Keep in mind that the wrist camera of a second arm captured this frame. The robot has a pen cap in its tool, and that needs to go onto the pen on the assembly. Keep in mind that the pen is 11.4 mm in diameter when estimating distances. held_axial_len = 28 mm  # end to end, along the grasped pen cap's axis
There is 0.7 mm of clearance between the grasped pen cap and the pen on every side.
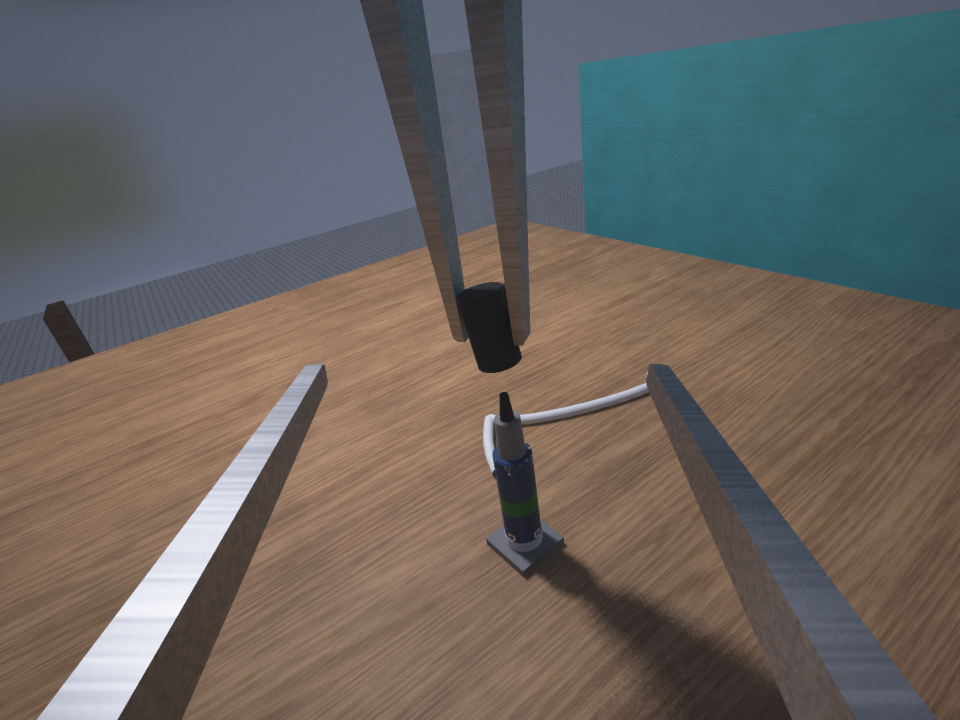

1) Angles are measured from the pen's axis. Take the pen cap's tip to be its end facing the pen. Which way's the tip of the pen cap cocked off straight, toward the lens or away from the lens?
Toward
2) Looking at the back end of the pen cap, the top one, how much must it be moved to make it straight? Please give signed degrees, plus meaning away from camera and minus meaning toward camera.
-5°
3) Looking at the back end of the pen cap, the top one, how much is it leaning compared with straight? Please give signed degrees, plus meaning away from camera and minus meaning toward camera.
+5°
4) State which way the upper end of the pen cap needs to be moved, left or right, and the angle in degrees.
Right, 8 degrees
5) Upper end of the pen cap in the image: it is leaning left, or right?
left
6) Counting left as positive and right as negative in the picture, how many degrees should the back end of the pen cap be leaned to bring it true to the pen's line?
-8°
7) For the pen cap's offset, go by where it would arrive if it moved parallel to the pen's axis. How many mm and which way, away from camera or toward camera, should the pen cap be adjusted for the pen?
1.5 mm toward the camera.
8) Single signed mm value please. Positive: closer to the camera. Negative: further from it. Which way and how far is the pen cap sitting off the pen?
-1.5
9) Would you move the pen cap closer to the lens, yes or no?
Yes
